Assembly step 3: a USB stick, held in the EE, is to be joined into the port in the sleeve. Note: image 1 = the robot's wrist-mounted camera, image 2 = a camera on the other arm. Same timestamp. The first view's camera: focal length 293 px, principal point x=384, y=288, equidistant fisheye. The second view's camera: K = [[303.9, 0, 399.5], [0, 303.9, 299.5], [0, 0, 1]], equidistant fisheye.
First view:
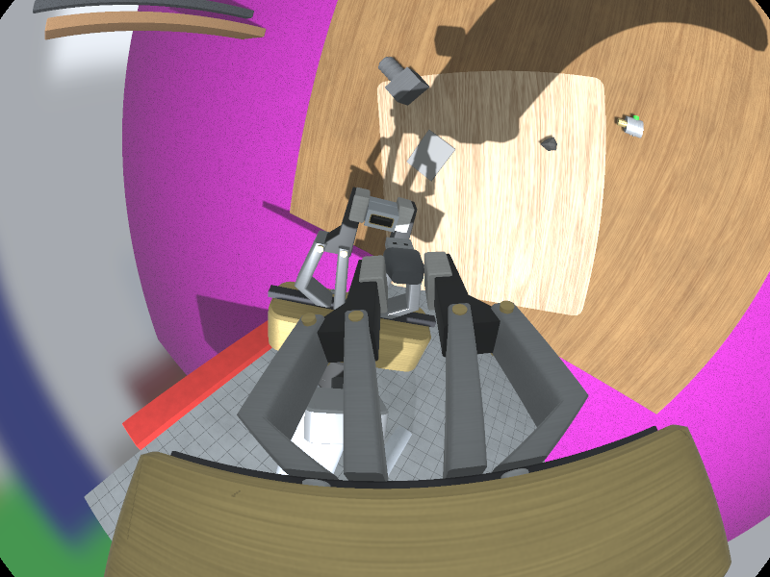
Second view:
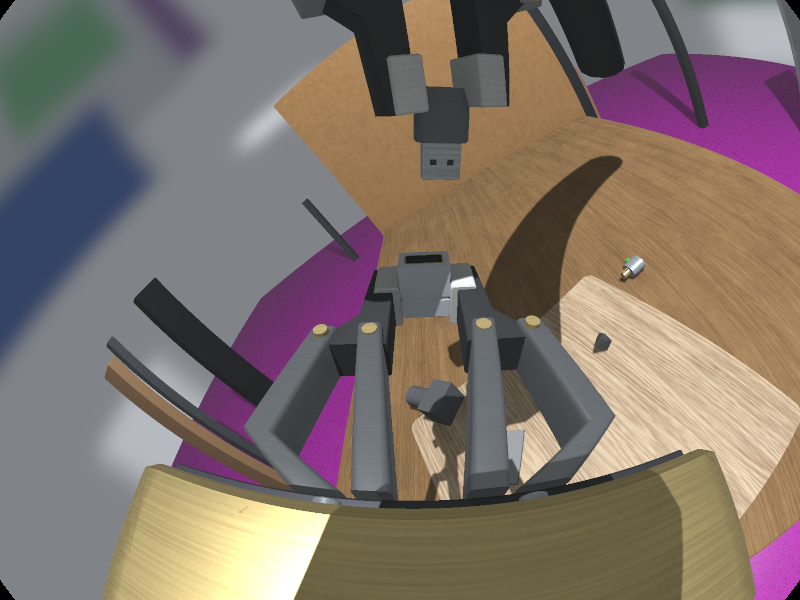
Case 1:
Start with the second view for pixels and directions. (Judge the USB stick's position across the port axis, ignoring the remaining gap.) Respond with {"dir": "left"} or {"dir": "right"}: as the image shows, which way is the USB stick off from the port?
{"dir": "right"}
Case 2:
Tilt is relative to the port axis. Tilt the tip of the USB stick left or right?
Right
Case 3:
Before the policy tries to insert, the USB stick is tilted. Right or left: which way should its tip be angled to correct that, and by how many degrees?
Right, 4 degrees
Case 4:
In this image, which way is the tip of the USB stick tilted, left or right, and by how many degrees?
Left, 4 degrees
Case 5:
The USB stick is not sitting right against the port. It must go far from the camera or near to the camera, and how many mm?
Near to the camera, by 3.5 mm.
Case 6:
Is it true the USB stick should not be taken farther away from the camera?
Yes
